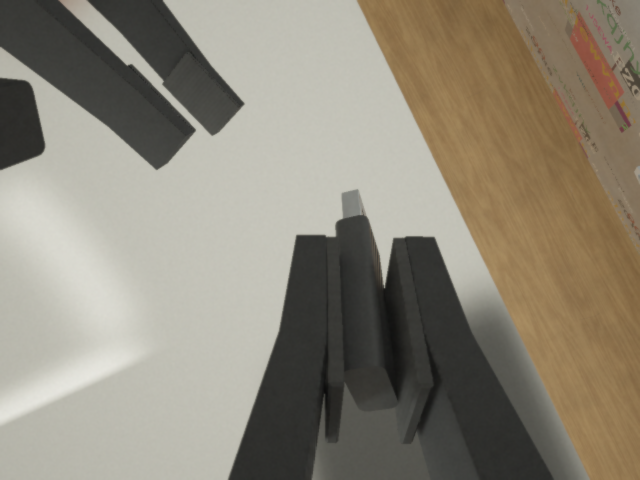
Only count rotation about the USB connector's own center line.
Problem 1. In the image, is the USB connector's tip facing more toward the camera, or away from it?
Away
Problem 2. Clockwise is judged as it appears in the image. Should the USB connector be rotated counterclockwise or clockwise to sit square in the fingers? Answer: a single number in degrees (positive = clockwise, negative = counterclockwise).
+18
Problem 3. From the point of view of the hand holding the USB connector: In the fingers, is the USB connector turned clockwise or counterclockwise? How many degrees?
Counterclockwise, 18°
